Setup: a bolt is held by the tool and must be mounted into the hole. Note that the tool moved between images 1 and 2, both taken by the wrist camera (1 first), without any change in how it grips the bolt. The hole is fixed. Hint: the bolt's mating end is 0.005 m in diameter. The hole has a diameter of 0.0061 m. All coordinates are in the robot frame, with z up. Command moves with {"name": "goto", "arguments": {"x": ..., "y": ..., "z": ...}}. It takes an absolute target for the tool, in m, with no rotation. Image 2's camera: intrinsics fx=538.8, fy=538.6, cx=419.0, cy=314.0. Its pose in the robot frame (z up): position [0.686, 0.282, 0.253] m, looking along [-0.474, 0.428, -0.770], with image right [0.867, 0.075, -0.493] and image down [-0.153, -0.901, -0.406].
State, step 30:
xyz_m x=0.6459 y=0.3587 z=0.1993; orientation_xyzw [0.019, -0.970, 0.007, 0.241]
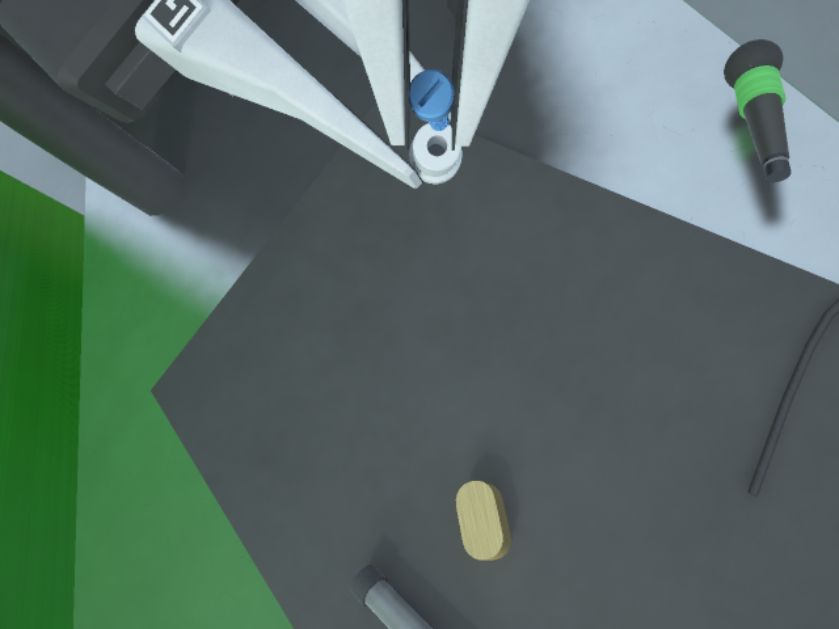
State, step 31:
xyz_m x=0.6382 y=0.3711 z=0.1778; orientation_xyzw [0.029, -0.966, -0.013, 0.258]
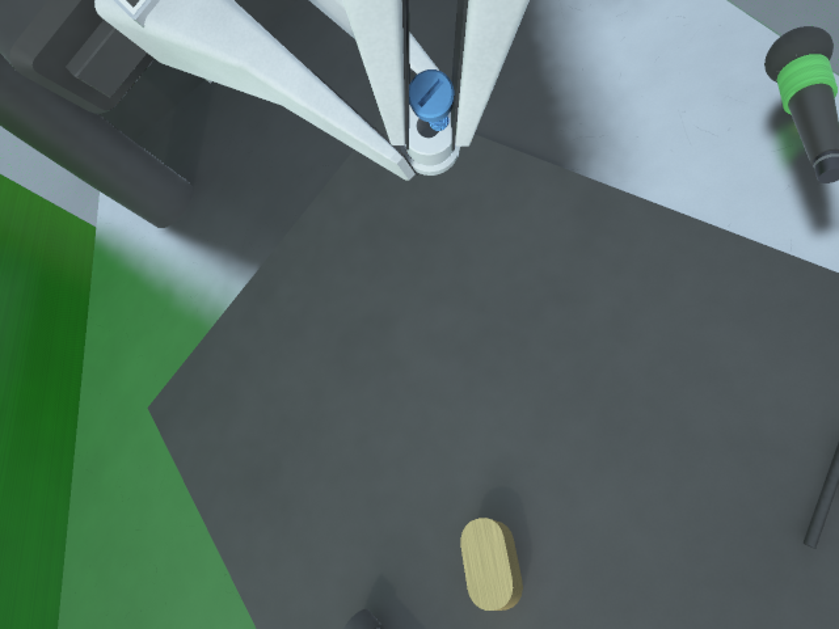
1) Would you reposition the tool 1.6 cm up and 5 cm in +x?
{"name": "goto", "arguments": {"x": 0.6882, "y": 0.3711, "z": 0.1938}}
